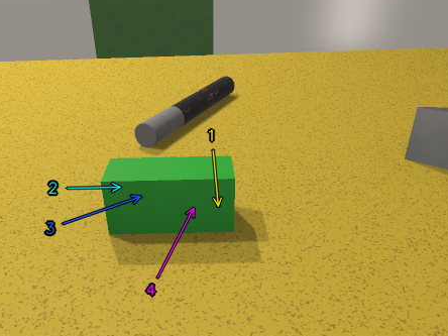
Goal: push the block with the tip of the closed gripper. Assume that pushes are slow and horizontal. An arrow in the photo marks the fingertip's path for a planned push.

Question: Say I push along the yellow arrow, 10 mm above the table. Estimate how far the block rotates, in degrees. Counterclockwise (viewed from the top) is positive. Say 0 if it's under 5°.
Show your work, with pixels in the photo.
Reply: The push goes from [213, 150] to [218, 205].
In the photo, it goes mostly down.
The center of mass is at [171, 194]. Projected to the push's height, it's at [171, 199].
The push's line passes right of the center of mass.
Pushing down, right of the center of mass, turns it clockwise.
Answer: -52
